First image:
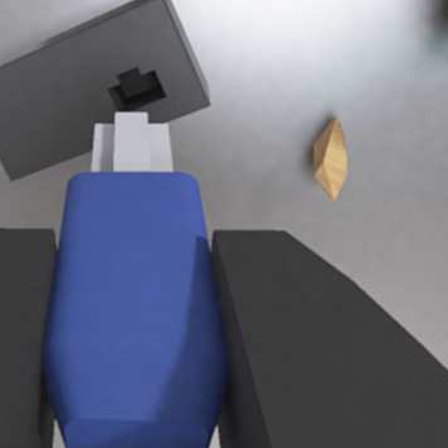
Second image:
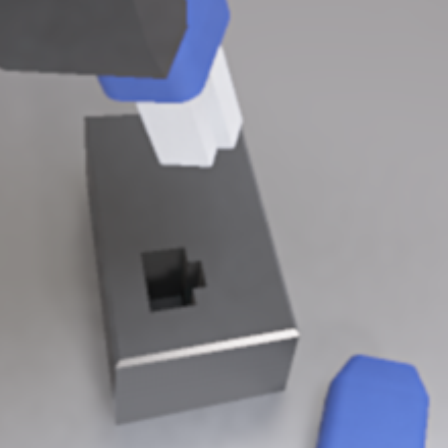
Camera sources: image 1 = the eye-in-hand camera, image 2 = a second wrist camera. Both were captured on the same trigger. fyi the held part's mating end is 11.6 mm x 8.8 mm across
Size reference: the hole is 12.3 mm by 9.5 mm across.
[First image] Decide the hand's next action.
Swing the held part's rear end 10° left and 13° closer to the camera, pivoting on its tip. Roll it 24° counterclockwise, as seen from its rear end. Move the held part 1.6 mm left and 3.8 mm farther from the camera. Then push it straight in.
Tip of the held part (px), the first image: (131, 139)
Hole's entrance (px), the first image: (136, 93)
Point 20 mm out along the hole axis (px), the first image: (128, 120)
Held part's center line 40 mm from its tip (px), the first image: (134, 374)
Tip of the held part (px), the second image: (198, 133)
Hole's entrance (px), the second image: (168, 278)
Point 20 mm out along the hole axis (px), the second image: (173, 202)
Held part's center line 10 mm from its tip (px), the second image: (180, 81)
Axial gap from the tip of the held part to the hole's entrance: 38.6 mm
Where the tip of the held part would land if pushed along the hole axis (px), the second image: (183, 294)
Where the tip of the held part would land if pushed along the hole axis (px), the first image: (147, 80)
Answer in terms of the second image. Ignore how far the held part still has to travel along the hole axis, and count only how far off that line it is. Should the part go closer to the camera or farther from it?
Farther
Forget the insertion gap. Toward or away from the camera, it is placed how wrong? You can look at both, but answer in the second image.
Too much toward the camera
